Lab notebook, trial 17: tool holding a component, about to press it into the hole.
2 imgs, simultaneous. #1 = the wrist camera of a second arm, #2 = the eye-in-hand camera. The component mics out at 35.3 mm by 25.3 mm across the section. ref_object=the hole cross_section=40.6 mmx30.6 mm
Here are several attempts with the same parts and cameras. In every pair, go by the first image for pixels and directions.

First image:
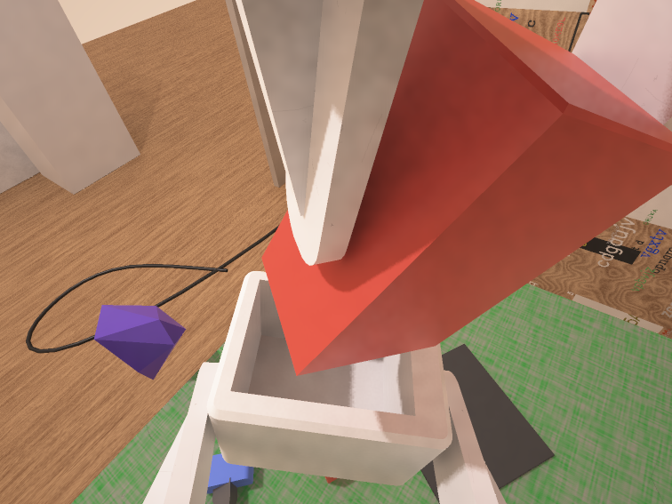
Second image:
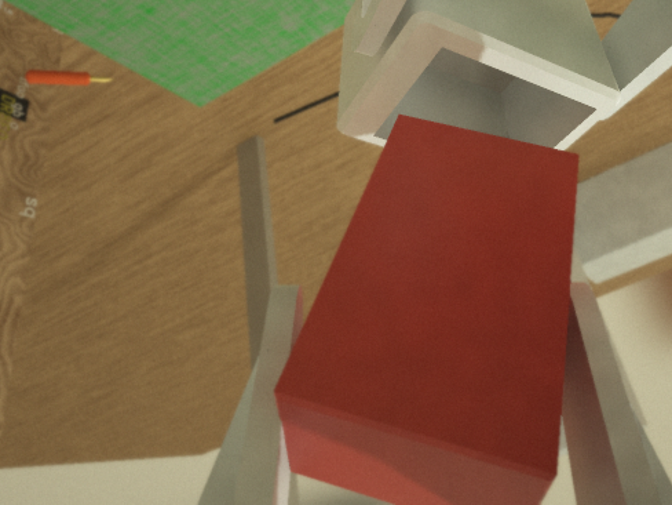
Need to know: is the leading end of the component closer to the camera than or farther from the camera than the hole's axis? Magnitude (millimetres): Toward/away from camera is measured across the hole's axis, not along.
1 mm farther

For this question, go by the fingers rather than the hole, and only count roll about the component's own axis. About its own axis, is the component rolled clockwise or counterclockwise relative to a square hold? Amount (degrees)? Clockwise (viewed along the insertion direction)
1.0° counterclockwise

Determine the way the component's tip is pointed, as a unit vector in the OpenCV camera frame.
[-0.42, 0.61, 0.66]

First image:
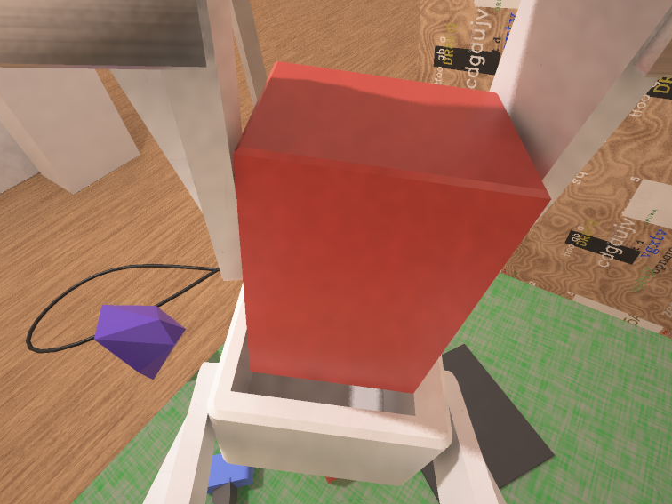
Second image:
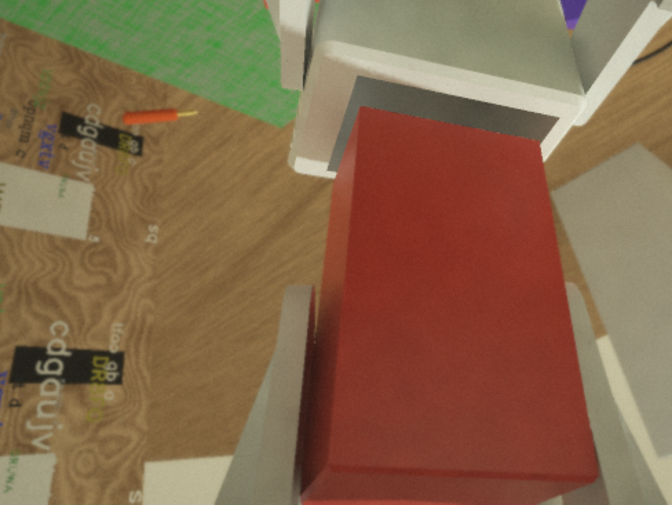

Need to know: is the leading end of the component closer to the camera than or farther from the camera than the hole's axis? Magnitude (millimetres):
0 mm

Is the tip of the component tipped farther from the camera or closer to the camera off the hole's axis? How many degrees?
0.2° closer

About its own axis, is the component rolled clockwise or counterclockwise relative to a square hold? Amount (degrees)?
12.1° clockwise

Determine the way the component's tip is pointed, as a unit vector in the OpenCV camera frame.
[-0.10, 0.69, 0.72]
